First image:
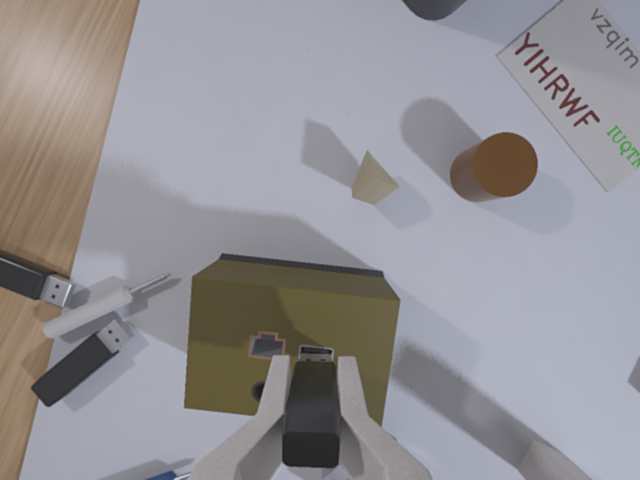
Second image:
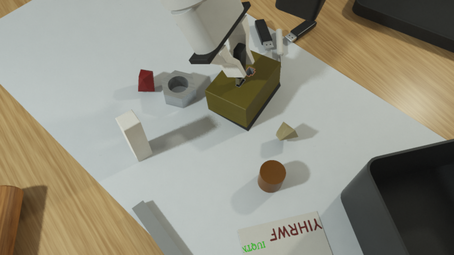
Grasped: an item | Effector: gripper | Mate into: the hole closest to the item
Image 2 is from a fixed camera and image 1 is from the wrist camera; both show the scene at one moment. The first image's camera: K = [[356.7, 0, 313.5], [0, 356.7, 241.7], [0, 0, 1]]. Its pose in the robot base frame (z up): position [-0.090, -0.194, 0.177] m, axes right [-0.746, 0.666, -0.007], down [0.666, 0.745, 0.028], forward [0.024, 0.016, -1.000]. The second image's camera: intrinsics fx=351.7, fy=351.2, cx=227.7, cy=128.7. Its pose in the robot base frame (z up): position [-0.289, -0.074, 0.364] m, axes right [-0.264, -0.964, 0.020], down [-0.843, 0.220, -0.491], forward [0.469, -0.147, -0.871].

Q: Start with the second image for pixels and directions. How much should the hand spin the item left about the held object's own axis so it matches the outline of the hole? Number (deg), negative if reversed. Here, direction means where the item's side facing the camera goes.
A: +6

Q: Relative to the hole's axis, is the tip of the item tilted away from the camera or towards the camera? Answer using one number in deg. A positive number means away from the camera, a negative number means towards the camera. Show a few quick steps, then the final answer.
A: If it were straight, the item would be seen about 41° from end-on
It's seen about 40° from end-on
Its back end leans 41 - 40 = 1° towards the camera, so its tip points away from the camera
Answer: +1

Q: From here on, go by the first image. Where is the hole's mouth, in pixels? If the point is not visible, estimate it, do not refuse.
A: [316, 353]

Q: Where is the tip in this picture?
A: [316, 359]

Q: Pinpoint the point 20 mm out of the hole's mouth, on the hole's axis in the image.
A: [315, 380]

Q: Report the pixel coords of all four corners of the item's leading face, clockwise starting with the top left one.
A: [300, 353], [331, 354], [331, 365], [300, 364]

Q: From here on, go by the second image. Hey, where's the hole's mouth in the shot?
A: [240, 82]

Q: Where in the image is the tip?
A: [239, 80]

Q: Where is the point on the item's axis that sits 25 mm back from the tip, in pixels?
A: [239, 65]

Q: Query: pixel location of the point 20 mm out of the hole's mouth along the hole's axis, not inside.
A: [239, 70]

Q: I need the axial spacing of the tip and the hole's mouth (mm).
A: 2.8

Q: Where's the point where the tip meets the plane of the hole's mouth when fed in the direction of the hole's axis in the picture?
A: [239, 82]

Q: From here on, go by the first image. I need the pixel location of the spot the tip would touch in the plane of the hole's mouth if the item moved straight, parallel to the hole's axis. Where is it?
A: [316, 356]

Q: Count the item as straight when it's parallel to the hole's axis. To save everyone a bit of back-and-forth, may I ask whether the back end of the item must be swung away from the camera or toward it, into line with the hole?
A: Away

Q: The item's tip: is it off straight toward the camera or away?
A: Away, by 3°.
